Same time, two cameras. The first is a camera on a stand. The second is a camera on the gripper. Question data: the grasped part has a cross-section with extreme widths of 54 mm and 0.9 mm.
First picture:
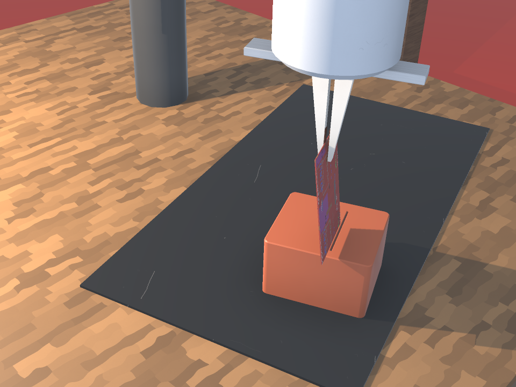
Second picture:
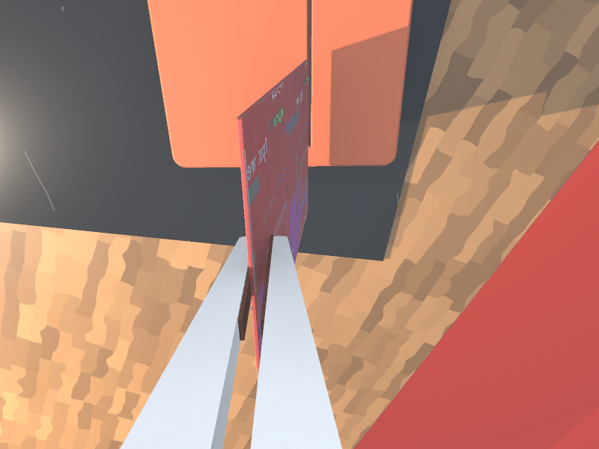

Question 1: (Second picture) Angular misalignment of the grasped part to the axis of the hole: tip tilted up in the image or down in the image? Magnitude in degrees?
0°
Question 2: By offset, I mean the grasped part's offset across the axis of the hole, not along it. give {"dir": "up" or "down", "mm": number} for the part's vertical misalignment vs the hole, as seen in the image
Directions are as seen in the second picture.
{"dir": "down", "mm": 24.0}
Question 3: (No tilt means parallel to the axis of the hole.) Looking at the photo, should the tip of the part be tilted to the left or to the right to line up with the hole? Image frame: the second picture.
To the left.
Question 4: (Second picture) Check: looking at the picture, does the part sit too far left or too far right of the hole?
Too far left
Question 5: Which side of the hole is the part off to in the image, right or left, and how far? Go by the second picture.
Left, 0.8 mm
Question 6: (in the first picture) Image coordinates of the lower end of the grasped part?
(331, 243)
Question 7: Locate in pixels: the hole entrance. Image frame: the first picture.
(339, 230)
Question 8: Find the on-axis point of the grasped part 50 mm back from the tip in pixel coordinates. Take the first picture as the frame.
(328, 186)
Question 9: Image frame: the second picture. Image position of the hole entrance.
(309, 68)
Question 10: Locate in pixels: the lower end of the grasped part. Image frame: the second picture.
(307, 141)
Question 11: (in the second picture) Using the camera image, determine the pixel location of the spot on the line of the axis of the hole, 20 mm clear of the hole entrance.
(311, 76)
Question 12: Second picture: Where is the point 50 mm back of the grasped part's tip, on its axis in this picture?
(285, 196)
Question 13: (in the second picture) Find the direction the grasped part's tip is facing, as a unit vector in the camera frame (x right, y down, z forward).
[0.12, -0.46, 0.88]
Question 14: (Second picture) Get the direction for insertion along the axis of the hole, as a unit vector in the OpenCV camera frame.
[-0.01, -0.46, 0.89]
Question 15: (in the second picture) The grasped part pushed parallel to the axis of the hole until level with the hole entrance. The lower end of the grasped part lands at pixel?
(306, 137)
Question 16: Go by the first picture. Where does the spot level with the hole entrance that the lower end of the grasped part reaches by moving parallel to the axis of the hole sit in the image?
(330, 247)
